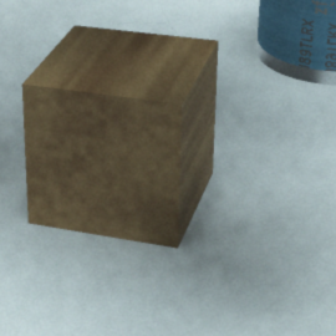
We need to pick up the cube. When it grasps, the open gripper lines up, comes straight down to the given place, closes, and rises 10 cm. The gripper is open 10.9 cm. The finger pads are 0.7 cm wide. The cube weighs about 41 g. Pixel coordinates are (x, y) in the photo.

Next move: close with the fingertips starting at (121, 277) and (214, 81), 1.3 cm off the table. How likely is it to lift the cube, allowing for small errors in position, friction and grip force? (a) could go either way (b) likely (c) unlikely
b
